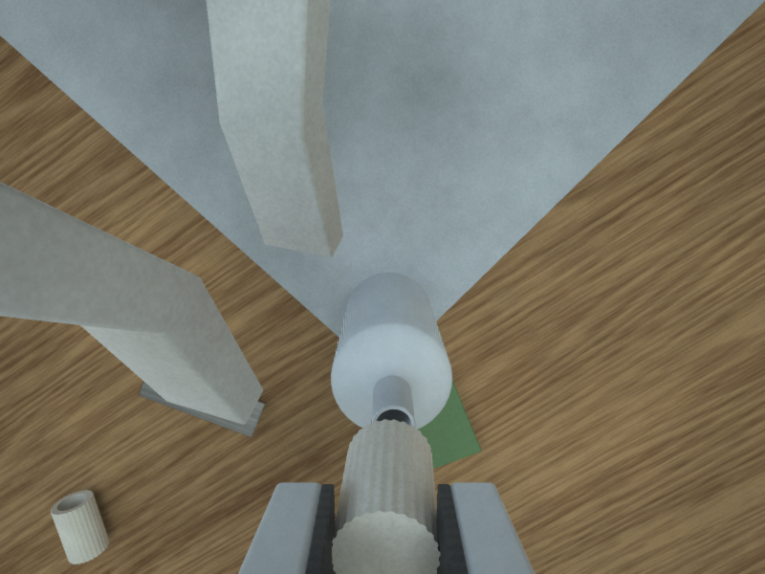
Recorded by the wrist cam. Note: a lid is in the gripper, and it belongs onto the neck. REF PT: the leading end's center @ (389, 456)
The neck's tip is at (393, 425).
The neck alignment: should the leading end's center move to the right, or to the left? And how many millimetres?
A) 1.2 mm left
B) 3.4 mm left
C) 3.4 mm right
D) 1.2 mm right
D
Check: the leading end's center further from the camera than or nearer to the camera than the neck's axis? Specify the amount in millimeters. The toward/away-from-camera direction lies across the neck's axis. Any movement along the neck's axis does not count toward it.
Nearer, 6.0 mm
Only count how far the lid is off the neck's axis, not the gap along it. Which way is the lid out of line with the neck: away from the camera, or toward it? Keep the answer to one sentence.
It is out of line toward the camera.
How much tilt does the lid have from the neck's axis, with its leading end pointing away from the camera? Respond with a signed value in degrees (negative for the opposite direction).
-2.9
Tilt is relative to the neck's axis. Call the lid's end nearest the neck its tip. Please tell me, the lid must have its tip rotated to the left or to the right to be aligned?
To the left.
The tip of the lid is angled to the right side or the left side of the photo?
It is angled to the right side.
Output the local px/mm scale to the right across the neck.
3.7
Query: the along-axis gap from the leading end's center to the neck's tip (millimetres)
24.7 mm
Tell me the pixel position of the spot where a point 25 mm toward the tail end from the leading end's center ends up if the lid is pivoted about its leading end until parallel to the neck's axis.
(391, 537)
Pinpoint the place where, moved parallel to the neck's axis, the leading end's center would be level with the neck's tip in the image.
(388, 405)
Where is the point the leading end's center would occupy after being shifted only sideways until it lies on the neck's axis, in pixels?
(395, 480)
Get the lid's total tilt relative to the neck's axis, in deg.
3.8°
